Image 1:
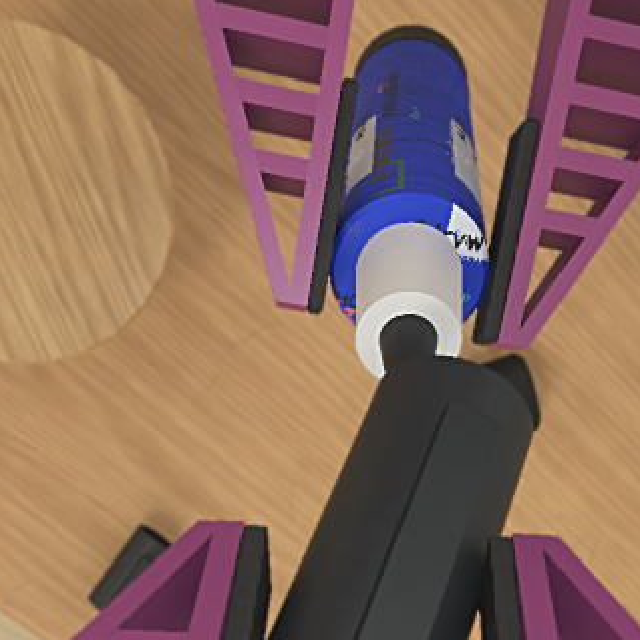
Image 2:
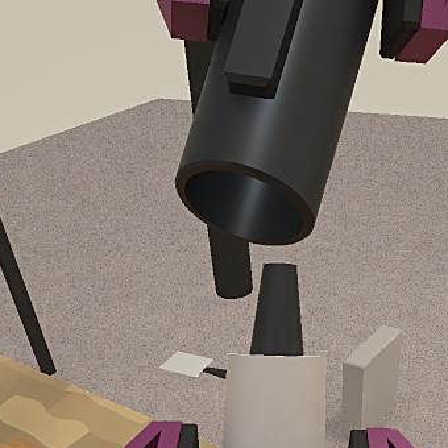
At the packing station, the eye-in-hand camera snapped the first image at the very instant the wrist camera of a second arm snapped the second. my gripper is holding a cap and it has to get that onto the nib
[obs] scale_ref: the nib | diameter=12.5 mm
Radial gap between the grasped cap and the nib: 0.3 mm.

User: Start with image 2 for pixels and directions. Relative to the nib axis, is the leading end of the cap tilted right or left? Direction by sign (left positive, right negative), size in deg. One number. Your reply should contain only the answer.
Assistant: 14

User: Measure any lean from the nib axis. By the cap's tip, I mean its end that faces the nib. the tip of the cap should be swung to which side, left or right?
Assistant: right

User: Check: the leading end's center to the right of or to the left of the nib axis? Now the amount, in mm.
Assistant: Left, 4 mm

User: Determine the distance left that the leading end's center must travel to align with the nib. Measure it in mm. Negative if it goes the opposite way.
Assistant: -4

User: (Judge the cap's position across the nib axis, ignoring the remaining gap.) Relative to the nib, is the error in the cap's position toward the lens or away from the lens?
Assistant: Toward the lens

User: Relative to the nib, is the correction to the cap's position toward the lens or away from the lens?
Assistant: Away from the lens

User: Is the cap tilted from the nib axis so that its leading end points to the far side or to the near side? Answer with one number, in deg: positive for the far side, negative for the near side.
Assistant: -16
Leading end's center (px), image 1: (454,415)
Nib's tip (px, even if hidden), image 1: (408,392)
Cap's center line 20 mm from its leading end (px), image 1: (389,588)
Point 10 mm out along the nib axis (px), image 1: (407,454)
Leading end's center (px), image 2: (243,209)
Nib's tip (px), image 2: (279,265)
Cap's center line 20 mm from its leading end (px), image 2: (294,37)
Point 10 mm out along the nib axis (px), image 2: (283,166)
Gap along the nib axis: 5 mm
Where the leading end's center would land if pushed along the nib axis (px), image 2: (242,261)
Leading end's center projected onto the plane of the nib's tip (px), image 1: (452,384)

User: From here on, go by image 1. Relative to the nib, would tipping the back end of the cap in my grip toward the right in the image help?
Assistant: Yes

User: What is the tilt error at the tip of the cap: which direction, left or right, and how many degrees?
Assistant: Right, 18°
